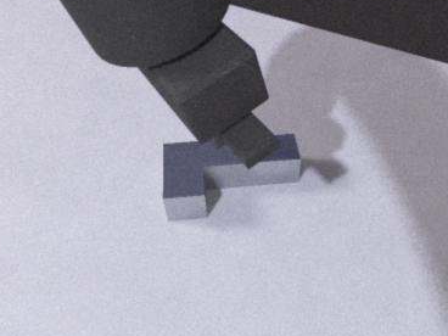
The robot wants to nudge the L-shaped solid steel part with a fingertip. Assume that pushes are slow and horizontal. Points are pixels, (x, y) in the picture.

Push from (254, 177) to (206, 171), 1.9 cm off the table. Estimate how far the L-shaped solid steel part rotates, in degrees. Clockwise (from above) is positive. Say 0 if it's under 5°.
0
